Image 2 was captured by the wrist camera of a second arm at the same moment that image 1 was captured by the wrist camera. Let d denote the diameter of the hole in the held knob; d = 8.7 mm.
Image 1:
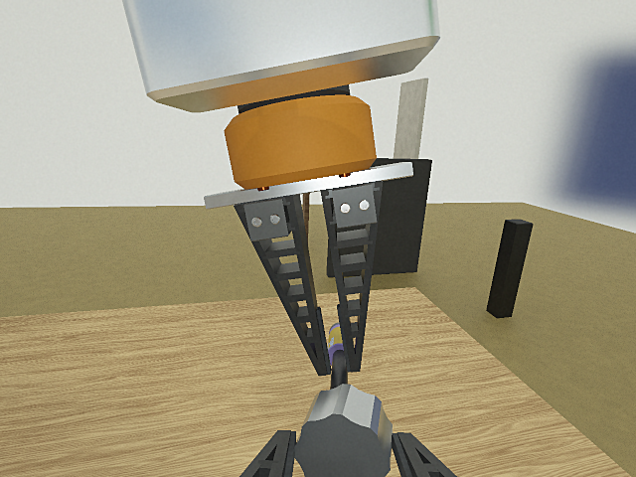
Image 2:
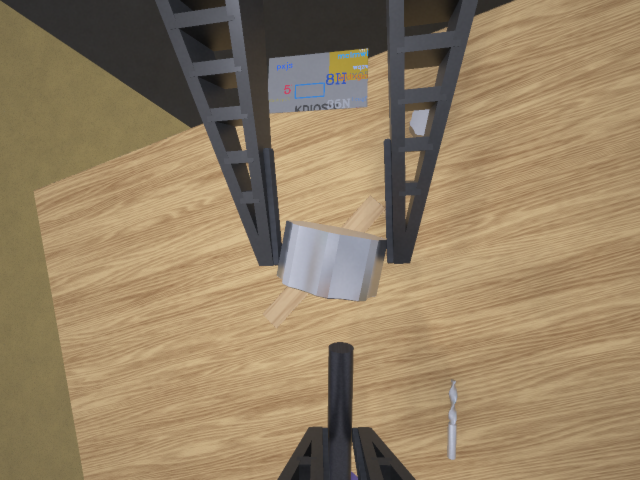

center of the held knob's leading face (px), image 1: [349, 423]
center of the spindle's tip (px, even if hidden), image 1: [338, 406]
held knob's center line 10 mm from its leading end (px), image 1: [344, 443]
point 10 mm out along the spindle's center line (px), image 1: [338, 420]
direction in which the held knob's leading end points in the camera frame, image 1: [0.25, -0.15, 0.96]
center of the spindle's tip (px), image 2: [341, 347]
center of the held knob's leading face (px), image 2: [326, 285]
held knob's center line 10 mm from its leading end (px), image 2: [332, 253]
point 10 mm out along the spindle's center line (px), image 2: [341, 318]
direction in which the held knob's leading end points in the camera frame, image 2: [-0.19, 0.98, 0.10]
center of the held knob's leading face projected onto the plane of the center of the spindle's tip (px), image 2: [325, 356]
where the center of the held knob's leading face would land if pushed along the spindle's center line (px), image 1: [348, 390]
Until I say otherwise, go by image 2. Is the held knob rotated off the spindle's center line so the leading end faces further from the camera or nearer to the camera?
nearer
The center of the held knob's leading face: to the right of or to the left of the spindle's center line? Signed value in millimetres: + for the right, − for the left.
-5.0
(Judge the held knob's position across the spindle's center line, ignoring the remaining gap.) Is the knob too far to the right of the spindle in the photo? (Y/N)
N
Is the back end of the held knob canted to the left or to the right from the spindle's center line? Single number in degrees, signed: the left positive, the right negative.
-10.2
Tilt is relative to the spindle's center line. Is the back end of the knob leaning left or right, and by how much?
Right, 10.2°
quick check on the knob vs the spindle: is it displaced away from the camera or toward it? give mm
toward the camera, 7.0 mm
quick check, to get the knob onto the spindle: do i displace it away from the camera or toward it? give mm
away from the camera, 7.0 mm
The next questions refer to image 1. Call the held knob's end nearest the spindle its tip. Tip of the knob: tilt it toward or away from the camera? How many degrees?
Away, 3.9°
